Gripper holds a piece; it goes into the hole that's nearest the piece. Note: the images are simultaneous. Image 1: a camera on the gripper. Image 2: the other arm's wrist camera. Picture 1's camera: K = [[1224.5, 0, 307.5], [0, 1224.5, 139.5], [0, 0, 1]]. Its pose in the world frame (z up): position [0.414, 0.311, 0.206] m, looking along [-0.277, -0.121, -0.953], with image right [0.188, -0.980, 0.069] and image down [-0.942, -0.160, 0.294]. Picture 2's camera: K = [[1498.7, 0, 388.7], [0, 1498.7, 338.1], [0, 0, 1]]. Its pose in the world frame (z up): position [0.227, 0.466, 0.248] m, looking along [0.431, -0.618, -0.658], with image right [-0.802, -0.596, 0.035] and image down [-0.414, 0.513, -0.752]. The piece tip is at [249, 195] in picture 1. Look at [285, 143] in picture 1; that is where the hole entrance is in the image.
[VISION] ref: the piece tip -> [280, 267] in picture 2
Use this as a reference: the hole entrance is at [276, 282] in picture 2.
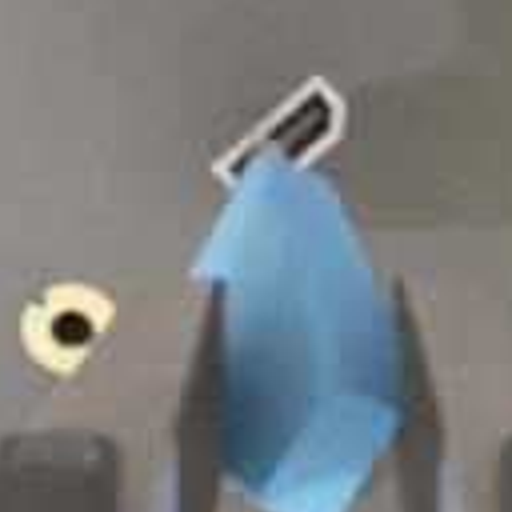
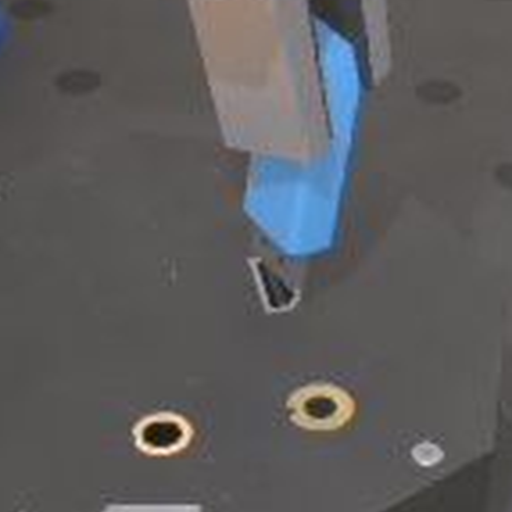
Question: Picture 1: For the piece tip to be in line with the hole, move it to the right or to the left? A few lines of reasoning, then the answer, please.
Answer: Leading end at [249, 195], hole at [285, 143]
Gap along the axis ≈ 8.2 mm
Pushed straight in, it lands at [247, 172]
Its miss has a component of 40.8 px to the left
Scale that way ≈ 8.35 px/mm
Offset = 40.8 / 8.35 = 4.9 mm
So: Right

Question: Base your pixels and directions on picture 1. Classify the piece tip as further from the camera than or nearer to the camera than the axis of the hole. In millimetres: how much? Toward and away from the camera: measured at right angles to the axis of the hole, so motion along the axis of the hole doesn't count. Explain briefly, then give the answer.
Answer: Picture 1: leading end at [249, 195], hole at [285, 143]
Picture 2: leading end at [280, 267], hole at [276, 282]
Let g be the gap along the axis, d the offset away from picture 1's camera, and s the offset to the right in picture 1
s ≈ -4.9 mm
In picture 1 it looks 5.1 mm out along the axis: 0.3 g + 0.95 d + 0.05 s = 5.1
In picture 2 it looks 2.8 mm out along the axis: 0.78 g - 0.25 d + 0.58 s = 2.8
Solving: g = 8.2 mm, d = 3.0 mm
So: 3.0 mm further

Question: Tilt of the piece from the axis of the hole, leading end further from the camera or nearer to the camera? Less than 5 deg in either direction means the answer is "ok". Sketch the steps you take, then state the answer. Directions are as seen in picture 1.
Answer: If it were straight, the piece would be seen about 20° from end-on
It's seen about 27° from end-on
Its tail end leans 27 - 20 = 7° further from the camera, so its leading end points nearer to the camera
So: Nearer

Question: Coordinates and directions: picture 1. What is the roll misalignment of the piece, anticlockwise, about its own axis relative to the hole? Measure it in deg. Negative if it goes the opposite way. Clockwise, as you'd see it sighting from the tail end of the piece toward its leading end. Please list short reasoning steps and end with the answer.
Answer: Across its leading end, its midline runs from [231, 187] to [266, 202]
Matched to the hole, that would run from [236, 182] to [262, 207]
So it's rolled about 20° anticlockwise
So: 20
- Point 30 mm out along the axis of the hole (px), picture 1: [301, 236]
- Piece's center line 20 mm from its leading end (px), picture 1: [275, 282]
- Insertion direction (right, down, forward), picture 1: [-0.07, -0.29, 0.95]
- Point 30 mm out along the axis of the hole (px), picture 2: [273, 152]
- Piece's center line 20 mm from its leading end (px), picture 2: [294, 177]
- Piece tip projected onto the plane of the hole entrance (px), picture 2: [280, 301]

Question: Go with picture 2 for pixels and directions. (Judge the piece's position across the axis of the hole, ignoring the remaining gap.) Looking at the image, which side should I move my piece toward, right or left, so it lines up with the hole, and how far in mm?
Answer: Left, 0.8 mm

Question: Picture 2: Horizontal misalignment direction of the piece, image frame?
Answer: right

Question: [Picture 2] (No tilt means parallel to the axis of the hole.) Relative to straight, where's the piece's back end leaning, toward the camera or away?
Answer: It's leaning away from the camera.

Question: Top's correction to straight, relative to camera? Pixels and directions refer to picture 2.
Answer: 2° toward the camera.
